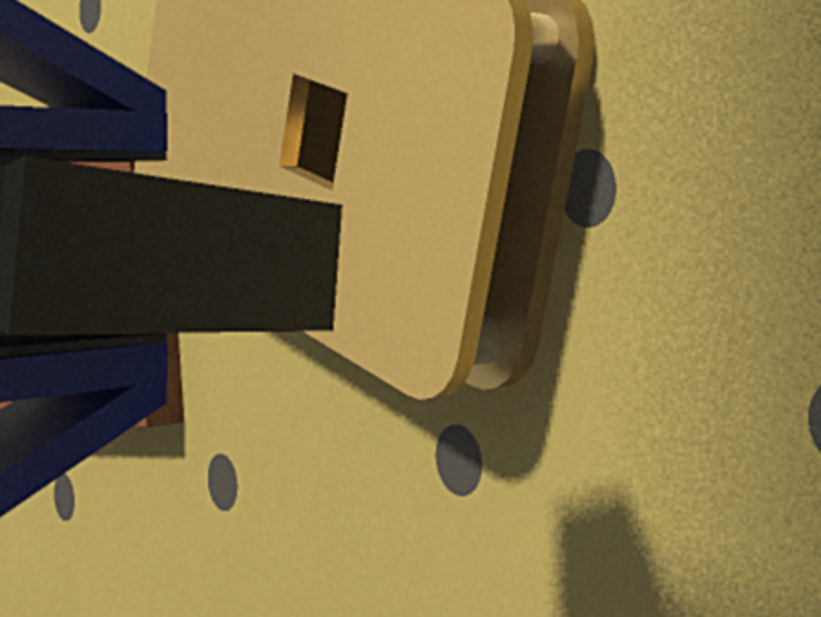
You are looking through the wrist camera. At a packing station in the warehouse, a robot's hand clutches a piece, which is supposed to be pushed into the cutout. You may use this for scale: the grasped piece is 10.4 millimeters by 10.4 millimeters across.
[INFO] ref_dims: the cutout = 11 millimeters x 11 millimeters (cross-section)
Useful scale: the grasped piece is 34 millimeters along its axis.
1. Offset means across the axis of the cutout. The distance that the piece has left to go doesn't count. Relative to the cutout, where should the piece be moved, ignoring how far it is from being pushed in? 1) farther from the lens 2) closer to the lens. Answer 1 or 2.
1

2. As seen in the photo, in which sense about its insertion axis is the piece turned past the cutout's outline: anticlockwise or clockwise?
anticlockwise

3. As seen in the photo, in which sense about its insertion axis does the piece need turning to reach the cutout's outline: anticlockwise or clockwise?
clockwise

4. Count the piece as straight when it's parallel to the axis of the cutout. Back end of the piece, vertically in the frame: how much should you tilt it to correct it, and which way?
6°, down

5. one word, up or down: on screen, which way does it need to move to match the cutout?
up

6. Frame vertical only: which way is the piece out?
Toward the bottom

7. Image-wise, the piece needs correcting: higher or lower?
Higher

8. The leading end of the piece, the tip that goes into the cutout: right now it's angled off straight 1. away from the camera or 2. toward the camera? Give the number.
1

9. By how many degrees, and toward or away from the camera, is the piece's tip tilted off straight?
21 degrees, away from the camera.
